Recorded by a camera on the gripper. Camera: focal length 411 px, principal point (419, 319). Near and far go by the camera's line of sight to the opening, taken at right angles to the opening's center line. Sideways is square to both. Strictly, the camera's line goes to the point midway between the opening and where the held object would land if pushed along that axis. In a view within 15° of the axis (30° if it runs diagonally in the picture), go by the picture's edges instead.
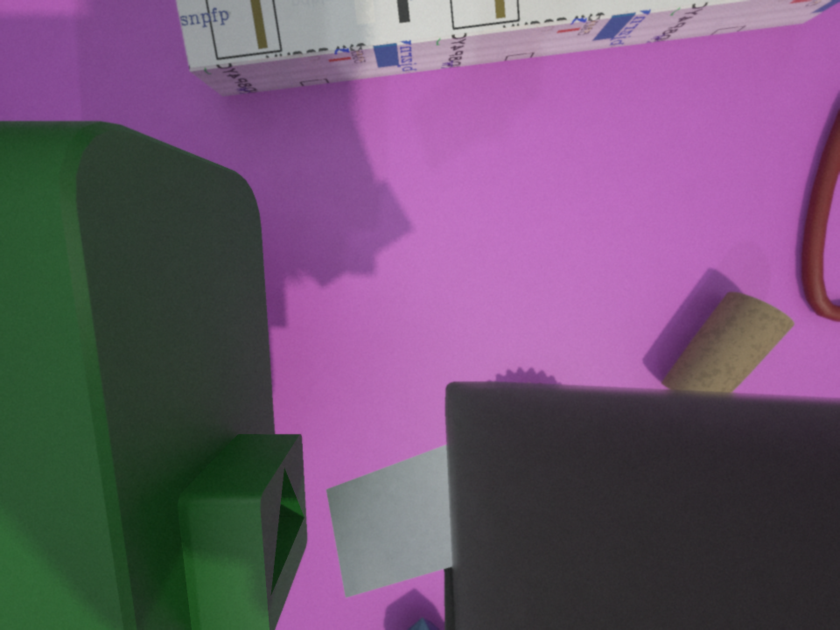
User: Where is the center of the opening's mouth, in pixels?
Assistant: (287, 524)
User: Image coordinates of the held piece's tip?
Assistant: (350, 536)
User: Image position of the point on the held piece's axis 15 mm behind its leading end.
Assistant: (430, 509)
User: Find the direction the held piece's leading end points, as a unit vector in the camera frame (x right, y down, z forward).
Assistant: [-0.89, 0.40, 0.23]
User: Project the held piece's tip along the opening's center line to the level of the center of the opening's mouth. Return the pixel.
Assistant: (278, 536)
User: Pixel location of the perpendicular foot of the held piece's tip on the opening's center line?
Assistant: (354, 524)
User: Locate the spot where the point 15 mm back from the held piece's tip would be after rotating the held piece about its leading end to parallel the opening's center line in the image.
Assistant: (440, 536)
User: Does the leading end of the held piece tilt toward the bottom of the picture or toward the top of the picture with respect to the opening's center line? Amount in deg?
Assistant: Down, 15 degrees
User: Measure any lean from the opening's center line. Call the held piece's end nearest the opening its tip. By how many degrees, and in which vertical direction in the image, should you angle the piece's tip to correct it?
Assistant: 15° up
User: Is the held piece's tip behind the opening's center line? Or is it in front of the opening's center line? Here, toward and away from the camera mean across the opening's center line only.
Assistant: In front
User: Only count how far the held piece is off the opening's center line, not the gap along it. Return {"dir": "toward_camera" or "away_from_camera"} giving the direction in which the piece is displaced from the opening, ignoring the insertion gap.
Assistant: {"dir": "toward_camera"}
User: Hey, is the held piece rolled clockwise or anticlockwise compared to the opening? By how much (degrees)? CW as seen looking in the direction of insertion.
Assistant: Clockwise, 3 degrees
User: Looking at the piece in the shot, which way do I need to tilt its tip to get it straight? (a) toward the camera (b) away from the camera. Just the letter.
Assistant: a
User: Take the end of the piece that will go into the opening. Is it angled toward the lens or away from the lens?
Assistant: Away from the lens
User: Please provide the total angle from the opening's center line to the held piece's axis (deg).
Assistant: 28 degrees
